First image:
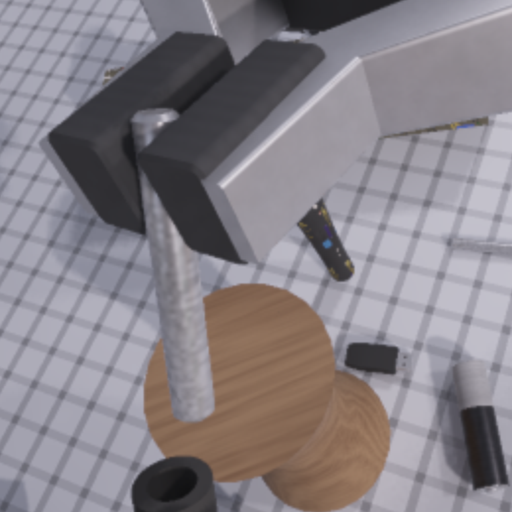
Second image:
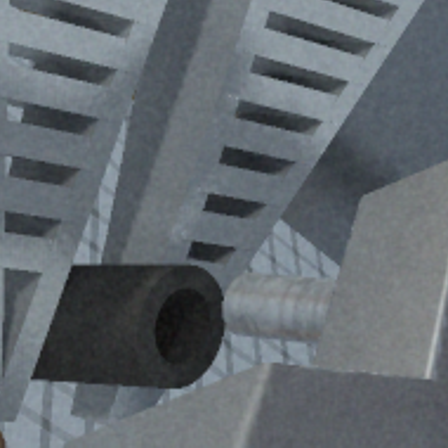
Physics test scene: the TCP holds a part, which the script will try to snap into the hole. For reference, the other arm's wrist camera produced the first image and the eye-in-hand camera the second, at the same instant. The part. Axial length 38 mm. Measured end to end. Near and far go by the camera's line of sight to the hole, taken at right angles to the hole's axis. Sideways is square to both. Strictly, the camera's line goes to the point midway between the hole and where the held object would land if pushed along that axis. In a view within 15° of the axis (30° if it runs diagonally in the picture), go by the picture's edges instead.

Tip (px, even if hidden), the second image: (239, 303)
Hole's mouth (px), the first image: (172, 483)
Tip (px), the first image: (194, 413)
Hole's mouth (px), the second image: (182, 325)
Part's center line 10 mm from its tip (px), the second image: (318, 311)
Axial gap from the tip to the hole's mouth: 13 mm

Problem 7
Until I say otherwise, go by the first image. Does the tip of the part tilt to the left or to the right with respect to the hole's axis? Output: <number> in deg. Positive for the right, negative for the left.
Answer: -0.4
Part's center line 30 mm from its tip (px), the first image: (164, 181)

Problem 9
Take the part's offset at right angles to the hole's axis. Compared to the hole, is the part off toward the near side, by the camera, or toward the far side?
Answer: Toward the near side, 3 mm.

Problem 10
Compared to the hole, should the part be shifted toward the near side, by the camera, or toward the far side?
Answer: Toward the far side, 3 mm.
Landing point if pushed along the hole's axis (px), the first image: (205, 492)
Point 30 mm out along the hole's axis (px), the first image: (140, 285)
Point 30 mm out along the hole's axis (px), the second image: (414, 333)

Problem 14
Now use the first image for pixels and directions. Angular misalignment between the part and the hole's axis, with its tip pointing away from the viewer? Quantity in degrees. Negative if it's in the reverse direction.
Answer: -2.8
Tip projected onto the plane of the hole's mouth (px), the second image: (146, 301)
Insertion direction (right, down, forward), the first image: [0.01, 0.92, 0.40]

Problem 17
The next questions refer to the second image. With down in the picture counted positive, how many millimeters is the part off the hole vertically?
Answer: -2 mm

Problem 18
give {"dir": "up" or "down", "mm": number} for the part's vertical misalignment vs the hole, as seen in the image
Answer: {"dir": "up", "mm": 2}

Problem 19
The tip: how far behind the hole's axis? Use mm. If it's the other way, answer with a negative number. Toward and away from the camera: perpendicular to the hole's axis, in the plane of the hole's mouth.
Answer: -5

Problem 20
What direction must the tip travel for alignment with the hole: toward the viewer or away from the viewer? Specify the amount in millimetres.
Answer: Away, 5 mm
